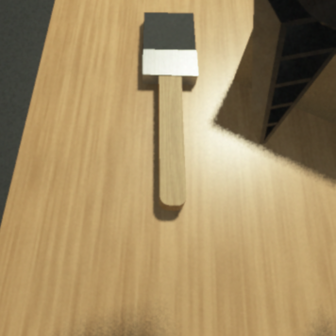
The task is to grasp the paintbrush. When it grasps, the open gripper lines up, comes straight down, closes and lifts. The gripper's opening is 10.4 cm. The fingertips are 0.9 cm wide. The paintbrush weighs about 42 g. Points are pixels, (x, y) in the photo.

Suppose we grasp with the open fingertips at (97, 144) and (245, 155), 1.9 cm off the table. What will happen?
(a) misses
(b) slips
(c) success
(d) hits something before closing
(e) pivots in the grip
a
